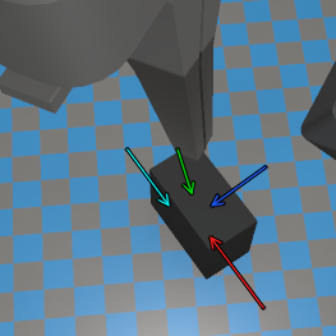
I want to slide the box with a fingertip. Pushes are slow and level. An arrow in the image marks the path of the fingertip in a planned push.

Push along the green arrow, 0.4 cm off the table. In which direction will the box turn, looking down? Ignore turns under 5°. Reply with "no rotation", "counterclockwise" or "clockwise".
no rotation
